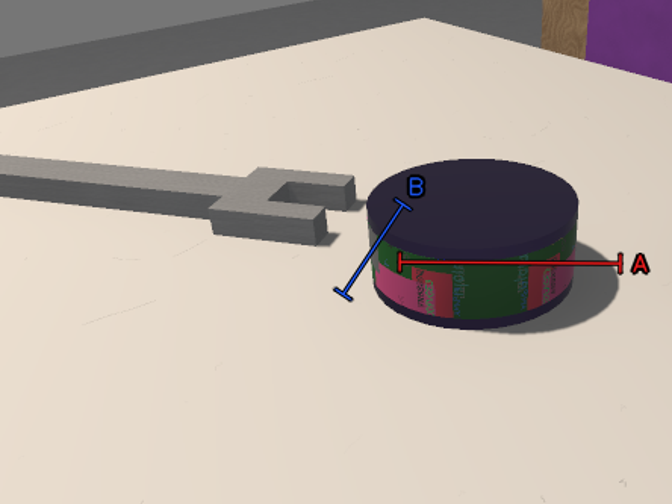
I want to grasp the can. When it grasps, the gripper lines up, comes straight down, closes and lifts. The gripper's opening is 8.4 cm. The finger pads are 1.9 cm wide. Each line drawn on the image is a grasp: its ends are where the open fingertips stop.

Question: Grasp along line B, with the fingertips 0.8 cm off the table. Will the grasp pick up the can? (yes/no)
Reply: no
